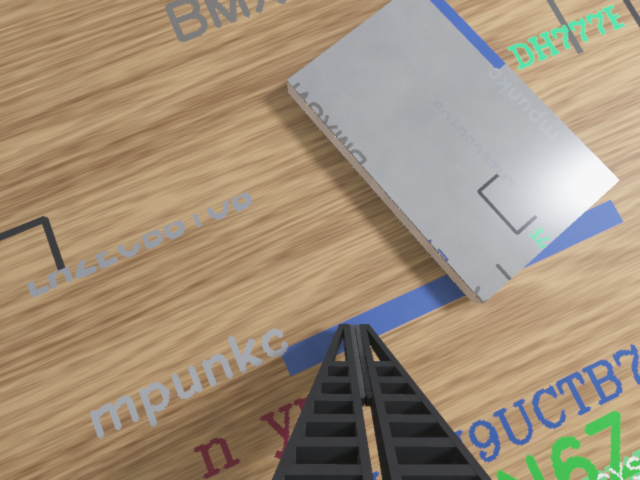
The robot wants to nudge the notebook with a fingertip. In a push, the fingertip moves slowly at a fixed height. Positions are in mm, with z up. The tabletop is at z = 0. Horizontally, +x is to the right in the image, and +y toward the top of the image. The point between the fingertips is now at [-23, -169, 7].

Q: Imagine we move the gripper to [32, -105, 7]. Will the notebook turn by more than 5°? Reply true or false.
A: true
